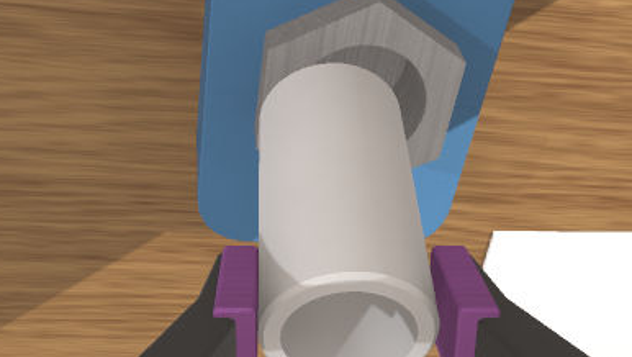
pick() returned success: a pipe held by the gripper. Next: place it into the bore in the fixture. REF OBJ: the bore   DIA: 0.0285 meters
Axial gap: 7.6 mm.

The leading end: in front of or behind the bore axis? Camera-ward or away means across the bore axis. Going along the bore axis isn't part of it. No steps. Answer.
In front

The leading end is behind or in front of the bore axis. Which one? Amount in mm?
In front, 3 mm

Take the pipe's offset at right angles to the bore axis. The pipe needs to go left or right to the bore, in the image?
Right

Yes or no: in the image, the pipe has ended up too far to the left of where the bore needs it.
Yes

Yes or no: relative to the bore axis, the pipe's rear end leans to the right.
No

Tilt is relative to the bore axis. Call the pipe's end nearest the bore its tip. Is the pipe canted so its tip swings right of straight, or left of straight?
Right

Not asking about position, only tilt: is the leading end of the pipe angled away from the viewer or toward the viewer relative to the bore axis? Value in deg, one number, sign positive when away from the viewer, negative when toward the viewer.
-3

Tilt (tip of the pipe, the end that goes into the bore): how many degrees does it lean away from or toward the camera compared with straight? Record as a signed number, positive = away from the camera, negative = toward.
-3°
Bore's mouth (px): [358, 107]
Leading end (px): [329, 123]
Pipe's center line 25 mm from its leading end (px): [337, 208]
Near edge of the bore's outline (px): [344, 48]
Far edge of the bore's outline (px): [371, 160]
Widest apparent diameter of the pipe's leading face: 141 px
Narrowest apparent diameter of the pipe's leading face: 112 px
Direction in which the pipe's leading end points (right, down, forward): [-0.01, -0.71, 0.71]
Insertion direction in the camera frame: [-0.08, -0.65, 0.76]
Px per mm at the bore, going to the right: 4.8
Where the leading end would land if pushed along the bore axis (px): [325, 103]
